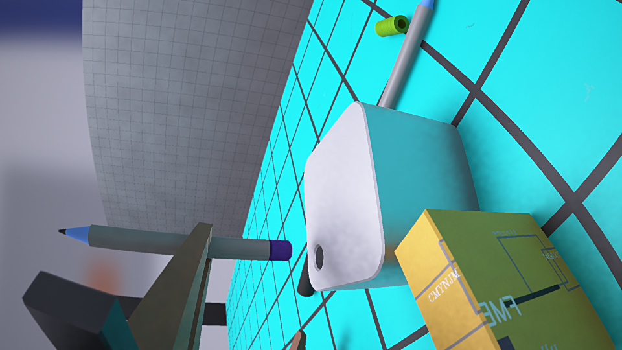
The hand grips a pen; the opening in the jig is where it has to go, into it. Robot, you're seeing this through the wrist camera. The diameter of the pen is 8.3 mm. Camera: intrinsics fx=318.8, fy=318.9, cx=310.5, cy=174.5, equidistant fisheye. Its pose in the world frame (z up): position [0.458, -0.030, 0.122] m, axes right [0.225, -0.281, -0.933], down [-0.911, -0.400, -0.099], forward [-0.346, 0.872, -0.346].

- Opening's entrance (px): (318, 257)
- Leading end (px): (290, 250)
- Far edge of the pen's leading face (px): (287, 250)
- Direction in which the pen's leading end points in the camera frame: [0.93, 0.10, 0.35]
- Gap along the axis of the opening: 1.00 cm
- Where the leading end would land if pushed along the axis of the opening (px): (313, 251)
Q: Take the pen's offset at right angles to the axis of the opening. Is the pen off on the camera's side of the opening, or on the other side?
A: the other side
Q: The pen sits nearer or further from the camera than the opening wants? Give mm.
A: Further, 4.8 mm.
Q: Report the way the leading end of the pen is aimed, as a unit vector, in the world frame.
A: [0.00, 0.00, -1.00]
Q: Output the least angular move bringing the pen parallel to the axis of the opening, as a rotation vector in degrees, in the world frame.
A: [0, 0, 0]
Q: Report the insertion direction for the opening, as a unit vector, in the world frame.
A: [0.00, 0.00, -1.00]
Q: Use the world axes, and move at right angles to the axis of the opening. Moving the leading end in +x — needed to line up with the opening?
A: Yes
